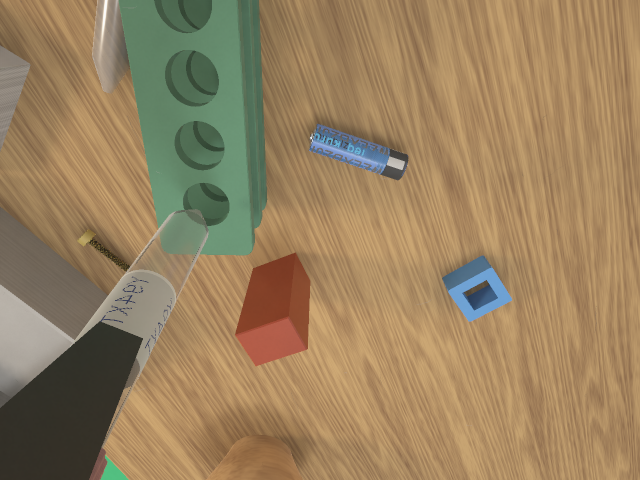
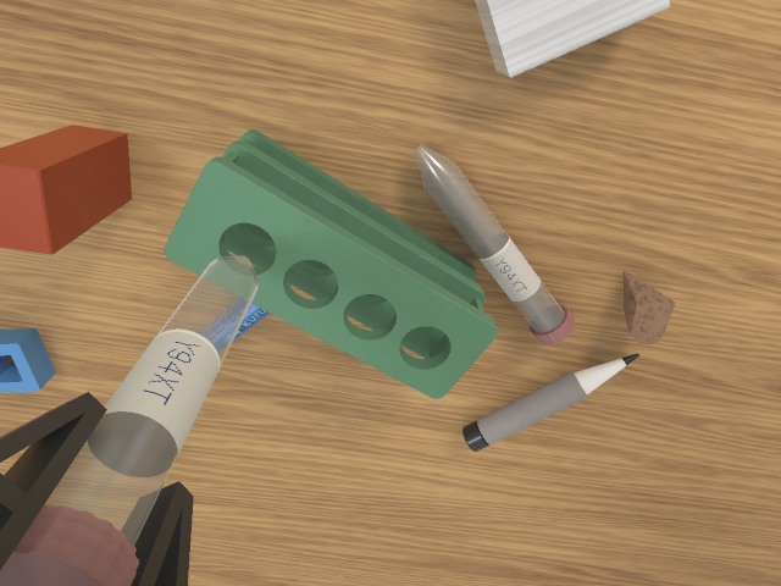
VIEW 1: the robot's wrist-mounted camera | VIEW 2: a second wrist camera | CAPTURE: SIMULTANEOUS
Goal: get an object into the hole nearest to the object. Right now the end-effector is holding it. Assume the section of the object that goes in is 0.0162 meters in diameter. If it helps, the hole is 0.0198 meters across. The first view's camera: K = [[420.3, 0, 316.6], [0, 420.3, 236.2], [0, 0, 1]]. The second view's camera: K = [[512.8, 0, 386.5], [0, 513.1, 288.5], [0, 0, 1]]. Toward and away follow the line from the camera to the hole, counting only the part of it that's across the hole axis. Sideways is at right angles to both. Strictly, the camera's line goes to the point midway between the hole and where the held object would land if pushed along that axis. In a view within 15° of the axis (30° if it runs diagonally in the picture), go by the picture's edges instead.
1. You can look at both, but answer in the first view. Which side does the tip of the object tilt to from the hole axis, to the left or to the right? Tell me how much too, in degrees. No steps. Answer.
0°
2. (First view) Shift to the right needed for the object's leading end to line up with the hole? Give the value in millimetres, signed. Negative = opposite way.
1
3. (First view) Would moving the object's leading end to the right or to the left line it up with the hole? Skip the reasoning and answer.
Right
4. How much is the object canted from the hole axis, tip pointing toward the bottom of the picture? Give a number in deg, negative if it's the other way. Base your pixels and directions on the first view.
0
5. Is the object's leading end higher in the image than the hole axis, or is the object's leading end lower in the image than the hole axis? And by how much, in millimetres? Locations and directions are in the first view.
Higher, 1 mm
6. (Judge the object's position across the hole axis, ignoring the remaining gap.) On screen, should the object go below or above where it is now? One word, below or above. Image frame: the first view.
below
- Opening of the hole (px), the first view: x=206, y=204
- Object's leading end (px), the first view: x=196, y=213
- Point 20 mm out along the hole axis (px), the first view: x=193, y=225
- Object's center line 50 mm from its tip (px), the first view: x=153, y=284
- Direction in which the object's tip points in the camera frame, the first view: [0.00, -0.46, 0.89]
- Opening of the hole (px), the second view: x=247, y=249
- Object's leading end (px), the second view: x=243, y=261
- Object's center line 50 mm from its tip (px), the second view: x=191, y=347
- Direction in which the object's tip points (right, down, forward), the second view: [0.00, -0.46, 0.89]
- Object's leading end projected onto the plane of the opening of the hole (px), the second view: x=250, y=248
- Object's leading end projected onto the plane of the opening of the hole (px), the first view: x=203, y=203
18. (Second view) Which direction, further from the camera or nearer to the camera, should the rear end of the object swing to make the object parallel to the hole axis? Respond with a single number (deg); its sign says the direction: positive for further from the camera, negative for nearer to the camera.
0
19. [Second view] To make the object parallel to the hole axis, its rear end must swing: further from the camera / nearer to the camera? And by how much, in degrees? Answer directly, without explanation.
0°
